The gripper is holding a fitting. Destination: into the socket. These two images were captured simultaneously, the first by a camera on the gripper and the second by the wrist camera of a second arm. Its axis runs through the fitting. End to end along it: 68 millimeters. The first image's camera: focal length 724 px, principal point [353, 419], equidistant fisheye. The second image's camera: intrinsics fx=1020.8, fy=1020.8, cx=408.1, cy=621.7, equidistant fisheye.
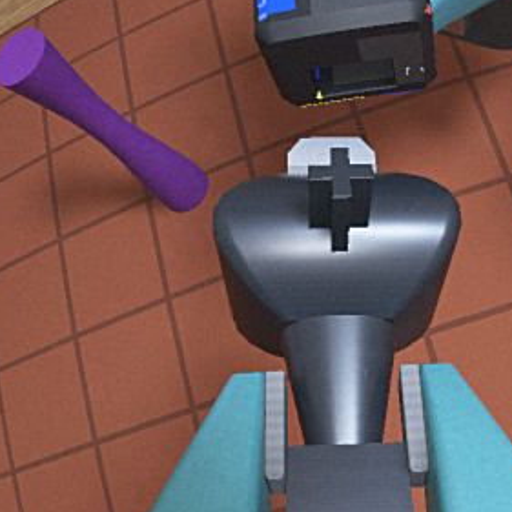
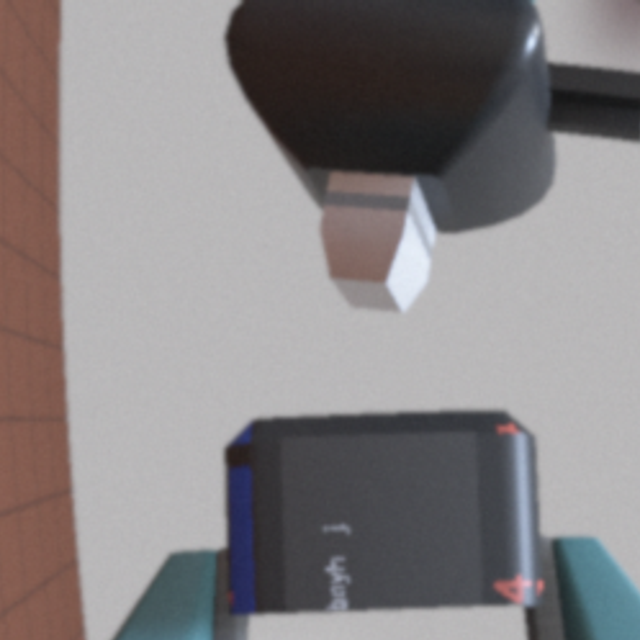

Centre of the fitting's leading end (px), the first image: [329, 148]
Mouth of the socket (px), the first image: [353, 78]
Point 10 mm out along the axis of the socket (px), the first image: [358, 126]
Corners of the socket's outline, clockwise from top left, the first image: [308, 71], [390, 58], [395, 86], [318, 97]
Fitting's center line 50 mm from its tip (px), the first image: [343, 445]
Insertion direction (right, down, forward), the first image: [-0.09, -0.99, 0.12]
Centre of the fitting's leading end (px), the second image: [368, 296]
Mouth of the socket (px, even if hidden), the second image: [338, 438]
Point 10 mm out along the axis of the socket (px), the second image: [335, 335]
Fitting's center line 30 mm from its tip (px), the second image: [417, 45]
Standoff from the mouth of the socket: 15.3 mm
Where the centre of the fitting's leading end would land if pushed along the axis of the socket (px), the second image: [372, 445]
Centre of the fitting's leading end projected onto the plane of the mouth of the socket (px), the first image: [323, 73]
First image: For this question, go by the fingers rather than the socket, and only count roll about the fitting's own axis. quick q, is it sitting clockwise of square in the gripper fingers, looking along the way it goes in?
yes
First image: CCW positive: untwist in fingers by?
+2.8°
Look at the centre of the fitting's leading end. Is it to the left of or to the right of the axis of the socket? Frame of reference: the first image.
Left
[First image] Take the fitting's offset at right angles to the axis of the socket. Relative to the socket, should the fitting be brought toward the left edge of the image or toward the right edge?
It should be brought toward the right edge.
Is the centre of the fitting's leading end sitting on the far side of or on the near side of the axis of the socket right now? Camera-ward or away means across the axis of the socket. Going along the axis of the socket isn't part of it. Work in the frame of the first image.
Near side
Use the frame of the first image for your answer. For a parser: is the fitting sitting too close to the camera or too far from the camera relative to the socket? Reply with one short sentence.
It is too close to the camera.
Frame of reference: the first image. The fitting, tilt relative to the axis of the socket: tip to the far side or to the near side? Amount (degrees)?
Far side, 11.5°
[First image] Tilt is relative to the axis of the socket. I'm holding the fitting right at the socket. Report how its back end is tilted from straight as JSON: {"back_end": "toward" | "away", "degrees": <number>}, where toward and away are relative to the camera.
{"back_end": "toward", "degrees": 11.5}
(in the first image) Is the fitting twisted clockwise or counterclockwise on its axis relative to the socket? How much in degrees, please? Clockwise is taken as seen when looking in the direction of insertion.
Clockwise, 11.4°
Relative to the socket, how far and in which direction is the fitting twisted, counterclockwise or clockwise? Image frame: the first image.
It's twisted 11.4° clockwise.
